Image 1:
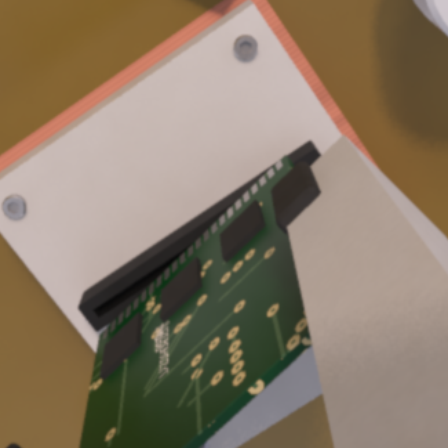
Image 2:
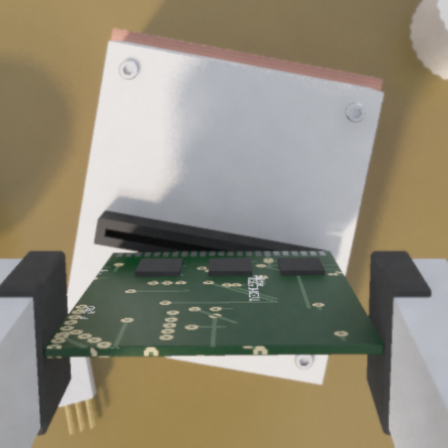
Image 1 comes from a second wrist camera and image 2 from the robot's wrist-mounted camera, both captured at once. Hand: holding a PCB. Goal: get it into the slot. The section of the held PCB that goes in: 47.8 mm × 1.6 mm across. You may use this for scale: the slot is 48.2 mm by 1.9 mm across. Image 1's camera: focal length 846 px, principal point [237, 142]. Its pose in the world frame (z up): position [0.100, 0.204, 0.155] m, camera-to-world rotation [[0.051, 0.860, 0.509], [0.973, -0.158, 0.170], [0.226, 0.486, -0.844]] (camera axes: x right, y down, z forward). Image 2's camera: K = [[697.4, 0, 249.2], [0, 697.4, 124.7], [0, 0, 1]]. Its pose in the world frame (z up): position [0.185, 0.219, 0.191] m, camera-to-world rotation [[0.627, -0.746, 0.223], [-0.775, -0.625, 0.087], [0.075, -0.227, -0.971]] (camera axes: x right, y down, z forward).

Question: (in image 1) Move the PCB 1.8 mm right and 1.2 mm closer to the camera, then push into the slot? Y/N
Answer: No. Swing the PCB's tail end 2° left and 3° closer to the camera, pivoting on its leading end. Twist it 11° clockwise, as seen from its tail end. Then make that move, and push it straight in.

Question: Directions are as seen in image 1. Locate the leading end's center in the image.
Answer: [193, 249]

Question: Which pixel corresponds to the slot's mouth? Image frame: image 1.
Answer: [203, 242]

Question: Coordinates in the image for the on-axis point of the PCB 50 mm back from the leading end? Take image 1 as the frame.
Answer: [200, 409]

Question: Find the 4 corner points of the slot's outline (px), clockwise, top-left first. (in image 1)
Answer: [93, 309], [311, 164], [317, 172], [99, 317]

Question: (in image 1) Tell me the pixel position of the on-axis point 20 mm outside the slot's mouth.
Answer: [202, 284]

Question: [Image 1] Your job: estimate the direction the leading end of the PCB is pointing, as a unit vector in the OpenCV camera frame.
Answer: [-0.07, -0.27, 0.96]

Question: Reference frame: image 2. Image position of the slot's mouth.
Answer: [212, 251]

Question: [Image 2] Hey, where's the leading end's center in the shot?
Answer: [221, 255]

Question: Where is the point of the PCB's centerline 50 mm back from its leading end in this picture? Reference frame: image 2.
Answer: [216, 335]

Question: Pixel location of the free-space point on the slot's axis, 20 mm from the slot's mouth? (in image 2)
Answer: [207, 283]

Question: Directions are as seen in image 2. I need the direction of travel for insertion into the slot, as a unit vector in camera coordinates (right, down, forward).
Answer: [-0.01, -0.12, 0.99]

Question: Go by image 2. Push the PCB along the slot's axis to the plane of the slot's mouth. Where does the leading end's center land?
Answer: [222, 254]

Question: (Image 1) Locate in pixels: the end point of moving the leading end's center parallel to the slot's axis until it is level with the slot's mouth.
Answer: [193, 248]
